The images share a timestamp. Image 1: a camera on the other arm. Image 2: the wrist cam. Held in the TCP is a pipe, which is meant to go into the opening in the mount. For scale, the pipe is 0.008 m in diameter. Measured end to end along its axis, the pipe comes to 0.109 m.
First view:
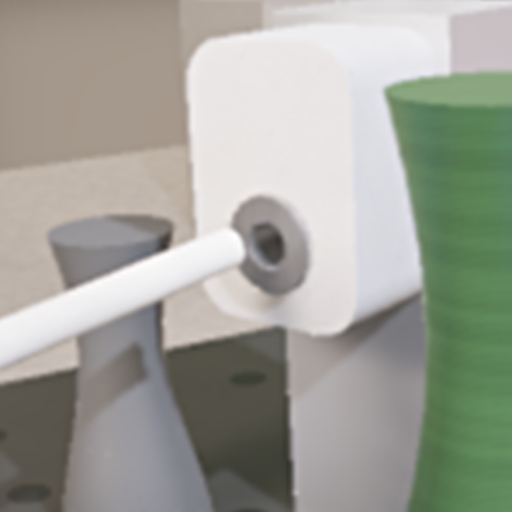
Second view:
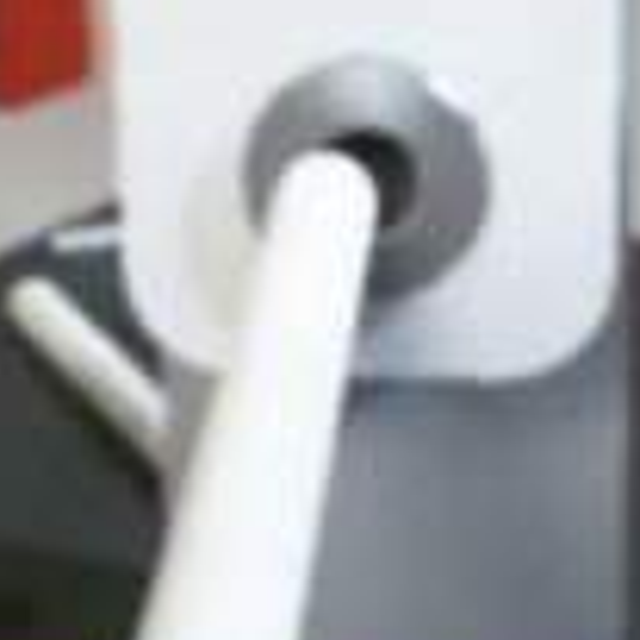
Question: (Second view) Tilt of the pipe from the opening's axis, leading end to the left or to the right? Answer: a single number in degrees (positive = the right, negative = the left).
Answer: -1
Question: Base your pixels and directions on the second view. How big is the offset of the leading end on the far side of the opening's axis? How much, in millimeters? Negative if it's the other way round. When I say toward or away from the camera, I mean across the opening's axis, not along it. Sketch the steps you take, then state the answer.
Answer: The second view: leading end at [324, 202], opening at [365, 184]
The first view: leading end at [228, 248], opening at [266, 245]
Let g be the gap along the axis, d the offset away from the second view's camera, and s the offset to the right in the second view
s ≈ -2.9 mm
In the second view it looks 2.3 mm out along the axis: 0.3 g + 0.95 d + 0.02 s = 2.3
In the first view it looks 7.5 mm out along the axis: 0.67 g + 0.46 d - 0.58 s = 7.5
Solving: g = 8.9 mm, d = -0.3 mm
Answer: -0.3
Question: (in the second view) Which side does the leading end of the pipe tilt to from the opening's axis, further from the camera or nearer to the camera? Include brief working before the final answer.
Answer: If it were straight, the pipe would be seen about 18° from end-on
It's seen about 20° from end-on
Its tail end leans 20 - 18 = 2° further from the camera, so its leading end points nearer to the camera
Answer: Nearer
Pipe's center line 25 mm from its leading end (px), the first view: [144, 284]
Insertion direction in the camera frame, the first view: [0.59, -0.20, 0.78]
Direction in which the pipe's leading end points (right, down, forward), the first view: [0.58, -0.25, 0.78]
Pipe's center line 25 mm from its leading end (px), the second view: [295, 320]
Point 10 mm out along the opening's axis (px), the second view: [356, 220]
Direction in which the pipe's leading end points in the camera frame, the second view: [0.02, -0.26, 0.97]
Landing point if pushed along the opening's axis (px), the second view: [334, 172]
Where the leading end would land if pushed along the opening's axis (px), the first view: [256, 238]
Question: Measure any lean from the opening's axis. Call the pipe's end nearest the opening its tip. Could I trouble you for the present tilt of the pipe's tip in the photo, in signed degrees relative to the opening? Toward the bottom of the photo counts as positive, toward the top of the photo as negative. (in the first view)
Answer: -2°
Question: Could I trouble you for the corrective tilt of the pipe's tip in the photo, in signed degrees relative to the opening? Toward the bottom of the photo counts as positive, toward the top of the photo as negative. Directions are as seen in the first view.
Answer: +2°
